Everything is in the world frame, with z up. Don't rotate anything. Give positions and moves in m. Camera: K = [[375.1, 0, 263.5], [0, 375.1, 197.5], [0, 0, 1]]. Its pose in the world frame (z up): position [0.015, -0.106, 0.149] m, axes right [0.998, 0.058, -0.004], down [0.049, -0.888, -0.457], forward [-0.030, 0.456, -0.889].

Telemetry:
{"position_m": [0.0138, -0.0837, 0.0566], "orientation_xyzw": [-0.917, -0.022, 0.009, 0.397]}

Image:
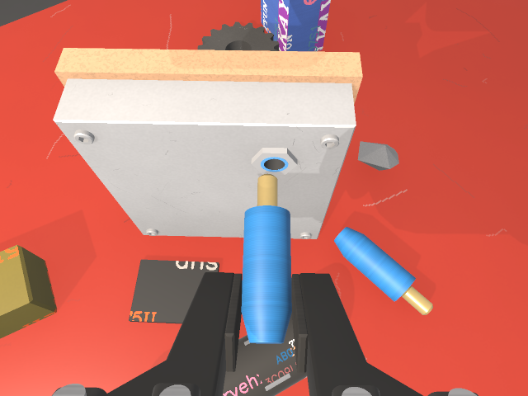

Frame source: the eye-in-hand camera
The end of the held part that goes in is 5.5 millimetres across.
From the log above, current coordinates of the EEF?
[0.0138, -0.0837, 0.0566]

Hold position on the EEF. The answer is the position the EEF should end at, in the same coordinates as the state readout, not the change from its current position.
[0.0138, -0.0837, 0.0566]
